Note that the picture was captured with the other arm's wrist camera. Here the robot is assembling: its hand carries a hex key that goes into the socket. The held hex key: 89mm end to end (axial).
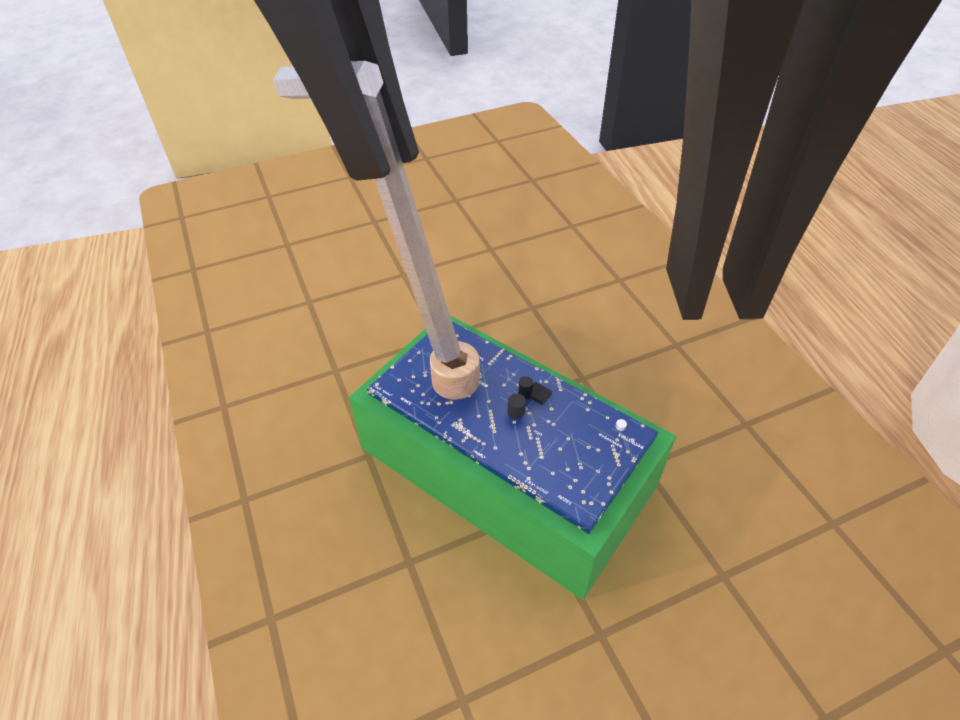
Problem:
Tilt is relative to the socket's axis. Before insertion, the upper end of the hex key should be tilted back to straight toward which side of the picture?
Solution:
Right
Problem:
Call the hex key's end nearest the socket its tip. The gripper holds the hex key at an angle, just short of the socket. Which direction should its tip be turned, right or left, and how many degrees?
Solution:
Left, 12 degrees
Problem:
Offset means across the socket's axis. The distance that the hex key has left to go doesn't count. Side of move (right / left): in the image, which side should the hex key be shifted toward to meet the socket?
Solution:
Right
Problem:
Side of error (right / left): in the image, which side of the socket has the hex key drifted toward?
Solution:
Left
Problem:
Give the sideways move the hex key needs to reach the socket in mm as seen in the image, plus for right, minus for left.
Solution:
+1.7 mm
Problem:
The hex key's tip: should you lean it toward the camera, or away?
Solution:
away
